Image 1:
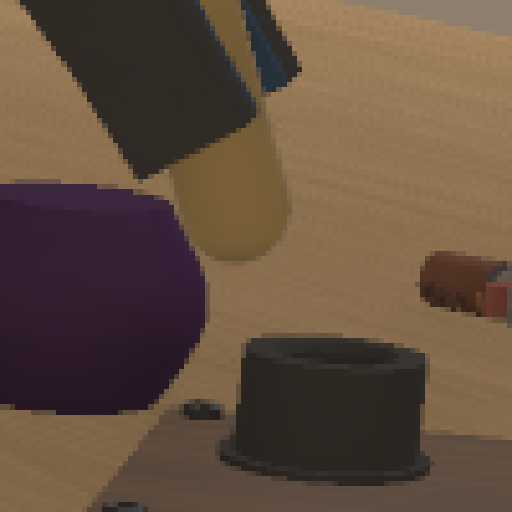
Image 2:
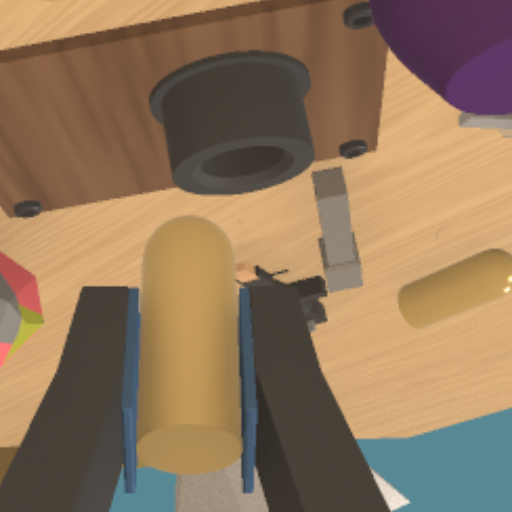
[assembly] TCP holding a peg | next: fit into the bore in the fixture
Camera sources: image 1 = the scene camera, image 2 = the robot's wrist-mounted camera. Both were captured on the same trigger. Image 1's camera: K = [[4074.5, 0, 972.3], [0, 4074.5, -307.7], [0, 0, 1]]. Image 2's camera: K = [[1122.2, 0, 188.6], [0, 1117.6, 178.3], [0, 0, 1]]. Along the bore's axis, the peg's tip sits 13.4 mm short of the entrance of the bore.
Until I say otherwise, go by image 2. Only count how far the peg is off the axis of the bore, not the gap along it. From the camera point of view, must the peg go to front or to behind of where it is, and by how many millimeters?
To behind, 12 mm

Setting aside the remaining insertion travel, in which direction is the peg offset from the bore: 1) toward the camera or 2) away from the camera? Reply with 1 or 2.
1

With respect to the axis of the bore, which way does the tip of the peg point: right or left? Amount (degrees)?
7 degrees right

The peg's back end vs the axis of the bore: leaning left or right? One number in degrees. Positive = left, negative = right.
+7

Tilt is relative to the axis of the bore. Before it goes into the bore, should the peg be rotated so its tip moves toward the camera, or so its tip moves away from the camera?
It should be rotated so its tip moves toward the camera.

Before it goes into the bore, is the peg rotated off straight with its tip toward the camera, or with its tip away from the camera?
It's rotated with its tip away from the camera.

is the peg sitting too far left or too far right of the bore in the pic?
too far left

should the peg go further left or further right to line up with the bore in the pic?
further right
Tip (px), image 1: (249, 259)
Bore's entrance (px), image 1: (336, 352)
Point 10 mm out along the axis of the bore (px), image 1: (343, 281)
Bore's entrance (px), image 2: (243, 167)
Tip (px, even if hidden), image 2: (189, 226)
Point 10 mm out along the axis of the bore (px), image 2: (253, 219)
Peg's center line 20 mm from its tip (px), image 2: (189, 328)
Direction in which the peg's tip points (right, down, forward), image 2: [0.00, -0.76, 0.66]
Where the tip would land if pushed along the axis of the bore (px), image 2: (177, 152)
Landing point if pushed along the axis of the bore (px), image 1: (238, 356)

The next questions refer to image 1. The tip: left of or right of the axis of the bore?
Left
